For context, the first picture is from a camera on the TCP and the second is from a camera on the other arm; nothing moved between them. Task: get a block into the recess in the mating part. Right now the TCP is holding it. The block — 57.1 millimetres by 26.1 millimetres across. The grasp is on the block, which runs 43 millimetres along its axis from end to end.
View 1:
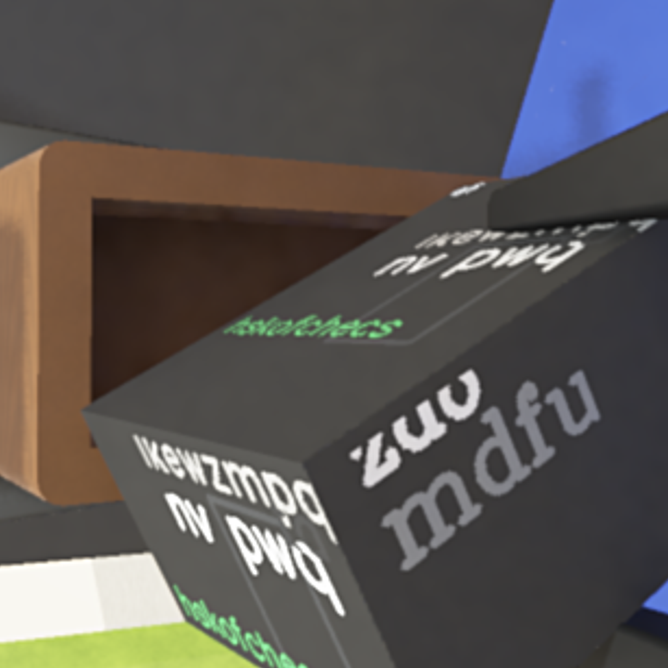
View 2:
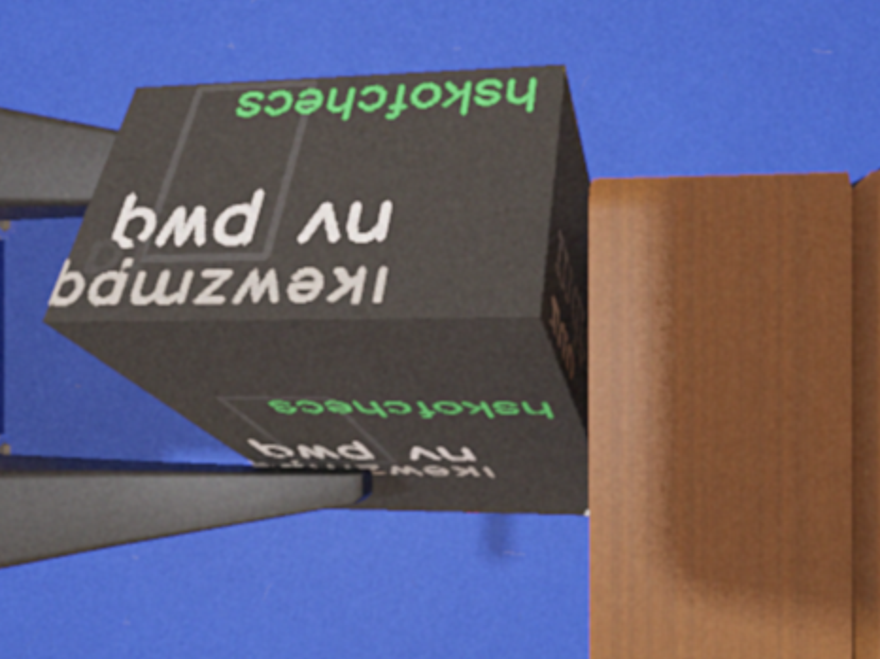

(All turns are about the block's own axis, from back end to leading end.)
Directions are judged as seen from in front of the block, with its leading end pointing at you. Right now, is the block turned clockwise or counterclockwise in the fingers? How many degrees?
27 degrees clockwise

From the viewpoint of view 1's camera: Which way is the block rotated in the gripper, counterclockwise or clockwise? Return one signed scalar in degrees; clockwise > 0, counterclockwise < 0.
-27
